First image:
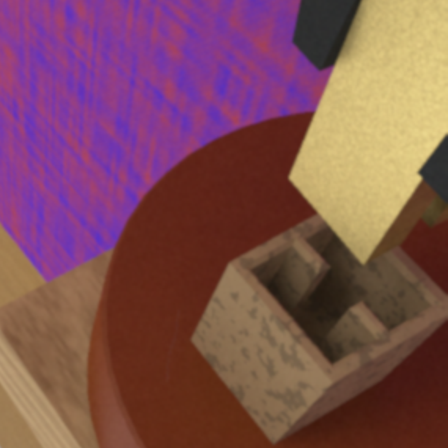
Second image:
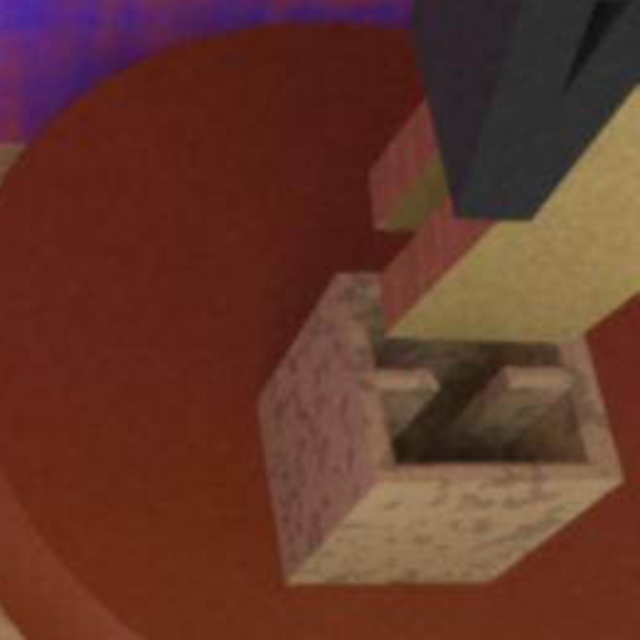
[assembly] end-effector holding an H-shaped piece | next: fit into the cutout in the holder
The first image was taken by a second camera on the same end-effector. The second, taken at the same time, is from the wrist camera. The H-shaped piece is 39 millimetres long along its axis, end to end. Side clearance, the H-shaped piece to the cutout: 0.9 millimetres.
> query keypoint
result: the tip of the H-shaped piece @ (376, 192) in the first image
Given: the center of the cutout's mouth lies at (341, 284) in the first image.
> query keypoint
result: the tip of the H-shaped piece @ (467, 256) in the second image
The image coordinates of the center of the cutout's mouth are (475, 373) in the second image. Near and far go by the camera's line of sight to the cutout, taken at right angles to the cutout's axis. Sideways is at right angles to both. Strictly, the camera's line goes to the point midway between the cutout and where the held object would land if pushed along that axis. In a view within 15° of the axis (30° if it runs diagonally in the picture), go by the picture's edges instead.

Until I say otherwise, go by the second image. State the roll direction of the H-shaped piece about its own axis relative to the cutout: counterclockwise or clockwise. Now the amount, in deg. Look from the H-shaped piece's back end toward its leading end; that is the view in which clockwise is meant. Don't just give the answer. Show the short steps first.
Across its leading end, its midline runs from (376, 252) to (558, 259)
Matched to the cutout, that would run from (377, 256) to (557, 255)
So it's rolled about 3° clockwise
=> clockwise, 3°
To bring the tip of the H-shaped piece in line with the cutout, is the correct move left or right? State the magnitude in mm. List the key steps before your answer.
Leading end at (467, 256), cutout at (475, 373)
Gap along the axis ≈ 10.0 mm
Pushed straight in, it lands at (408, 333)
Its miss has a component of 77.8 px left
Scale that way ≈ 13.42 px/mm
Offset = 77.8 / 13.42 = 5.8 mm
=> right, 5.8 mm
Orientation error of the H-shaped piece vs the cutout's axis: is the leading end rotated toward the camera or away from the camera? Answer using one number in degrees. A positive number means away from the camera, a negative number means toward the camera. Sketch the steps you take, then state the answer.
If it were straight, the H-shaped piece would be seen about 43° from end-on
It's seen about 38° from end-on
Its back end leans 43 - 38 = 5° toward the camera, so its leading end points away from the camera
=> 5
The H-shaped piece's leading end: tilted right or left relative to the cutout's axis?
left
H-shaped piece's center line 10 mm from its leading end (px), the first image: (409, 136)
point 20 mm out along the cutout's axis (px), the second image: (624, 209)
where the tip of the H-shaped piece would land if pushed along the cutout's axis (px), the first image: (340, 243)
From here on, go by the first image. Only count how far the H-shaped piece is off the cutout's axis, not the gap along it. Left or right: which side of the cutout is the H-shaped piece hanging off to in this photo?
left
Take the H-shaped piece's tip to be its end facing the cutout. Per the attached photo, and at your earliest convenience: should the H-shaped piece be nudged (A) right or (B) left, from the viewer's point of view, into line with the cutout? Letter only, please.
A
